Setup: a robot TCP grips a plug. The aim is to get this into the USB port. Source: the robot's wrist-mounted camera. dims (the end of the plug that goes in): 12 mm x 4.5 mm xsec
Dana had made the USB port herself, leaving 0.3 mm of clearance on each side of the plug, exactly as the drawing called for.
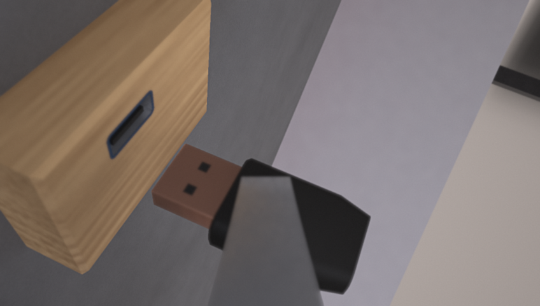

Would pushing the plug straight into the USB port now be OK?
No. Move the plug 5.3 mm toward the top of the picture and 2.5 mm to the near side. Then slide it straight in.
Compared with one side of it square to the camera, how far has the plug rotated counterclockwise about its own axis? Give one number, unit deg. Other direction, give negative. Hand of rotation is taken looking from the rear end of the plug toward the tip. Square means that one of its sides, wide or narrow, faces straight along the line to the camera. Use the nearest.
-29
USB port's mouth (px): (132, 123)
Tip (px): (169, 172)
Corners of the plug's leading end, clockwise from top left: (185, 142), (186, 156), (152, 204), (150, 191)
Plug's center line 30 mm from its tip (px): (323, 239)
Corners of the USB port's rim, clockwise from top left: (150, 92), (152, 111), (113, 156), (108, 138)
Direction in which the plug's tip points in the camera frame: [-0.92, -0.38, 0.14]
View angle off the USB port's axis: 65°
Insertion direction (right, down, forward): [-0.91, -0.39, 0.14]
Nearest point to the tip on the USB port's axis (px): (178, 144)
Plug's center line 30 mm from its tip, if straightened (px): (321, 242)
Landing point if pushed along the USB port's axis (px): (124, 152)
